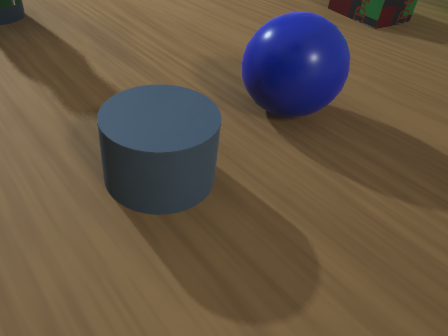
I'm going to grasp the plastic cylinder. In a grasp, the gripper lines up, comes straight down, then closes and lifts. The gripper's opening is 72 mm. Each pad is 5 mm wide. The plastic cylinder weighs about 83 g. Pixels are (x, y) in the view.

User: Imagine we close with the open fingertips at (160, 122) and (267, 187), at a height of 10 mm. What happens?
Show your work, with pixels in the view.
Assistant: Way in: clear.
The fingers overlap it by 26 mm from their tips.
They only catch its edge, so the first finger pushes it aside.
Answer: A finger catches its edge, and pushes it aside.
